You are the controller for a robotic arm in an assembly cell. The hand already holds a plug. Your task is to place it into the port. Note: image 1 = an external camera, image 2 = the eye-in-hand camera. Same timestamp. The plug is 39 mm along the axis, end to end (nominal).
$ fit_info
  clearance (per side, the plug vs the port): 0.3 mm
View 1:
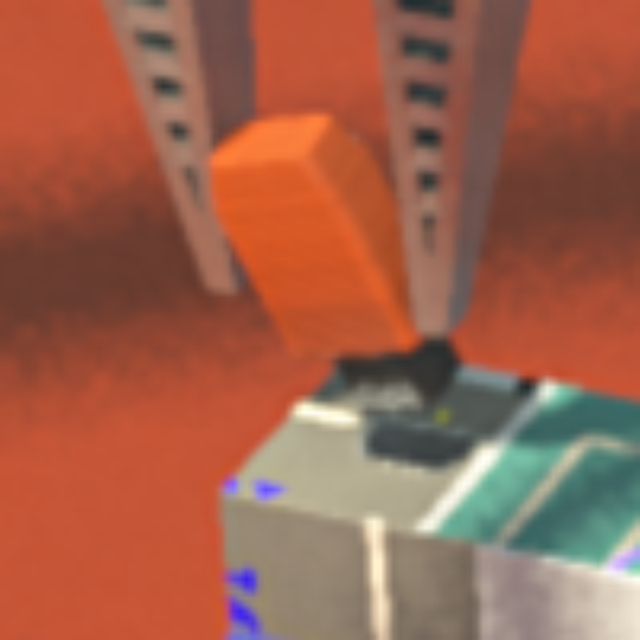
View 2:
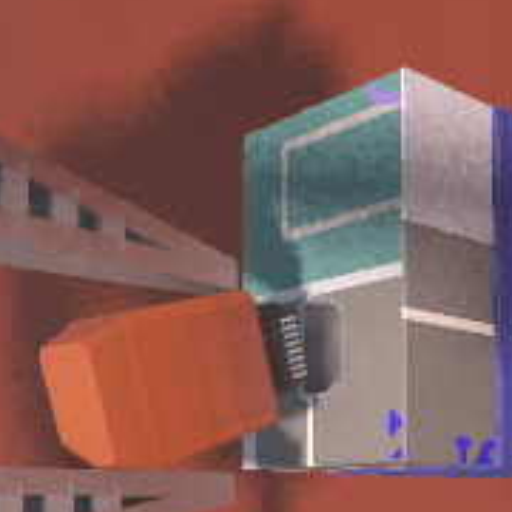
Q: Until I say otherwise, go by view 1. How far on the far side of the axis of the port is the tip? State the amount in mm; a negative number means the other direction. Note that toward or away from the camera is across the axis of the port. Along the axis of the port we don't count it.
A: 1

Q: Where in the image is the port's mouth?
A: (416, 446)

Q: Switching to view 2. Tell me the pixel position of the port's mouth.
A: (321, 346)

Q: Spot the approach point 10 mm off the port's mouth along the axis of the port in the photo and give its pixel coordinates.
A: (269, 339)

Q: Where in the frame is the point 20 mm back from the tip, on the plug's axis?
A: (188, 374)

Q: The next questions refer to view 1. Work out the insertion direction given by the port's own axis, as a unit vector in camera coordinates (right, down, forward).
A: [0.02, 0.86, 0.52]

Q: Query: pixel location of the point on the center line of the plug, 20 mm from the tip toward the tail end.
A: (337, 263)

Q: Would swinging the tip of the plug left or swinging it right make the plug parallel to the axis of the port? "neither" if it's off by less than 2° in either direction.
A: Left

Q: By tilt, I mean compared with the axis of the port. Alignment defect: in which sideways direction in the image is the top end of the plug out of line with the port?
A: Left

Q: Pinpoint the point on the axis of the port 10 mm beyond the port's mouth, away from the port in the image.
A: (411, 376)

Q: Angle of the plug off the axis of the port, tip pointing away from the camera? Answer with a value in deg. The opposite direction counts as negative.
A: 2.5

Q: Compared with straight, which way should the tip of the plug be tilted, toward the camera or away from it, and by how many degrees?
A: Toward the camera, 2.5°

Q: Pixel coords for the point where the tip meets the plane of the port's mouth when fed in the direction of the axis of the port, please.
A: (410, 444)

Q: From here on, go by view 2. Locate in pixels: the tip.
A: (281, 347)

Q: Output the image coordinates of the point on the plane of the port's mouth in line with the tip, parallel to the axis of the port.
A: (320, 353)

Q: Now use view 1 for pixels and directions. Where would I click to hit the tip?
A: (407, 390)

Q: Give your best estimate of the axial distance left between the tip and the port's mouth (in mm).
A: 8

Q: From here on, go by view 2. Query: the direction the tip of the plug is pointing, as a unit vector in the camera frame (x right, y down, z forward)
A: [0.50, -0.26, 0.83]

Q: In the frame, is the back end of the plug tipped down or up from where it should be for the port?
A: down
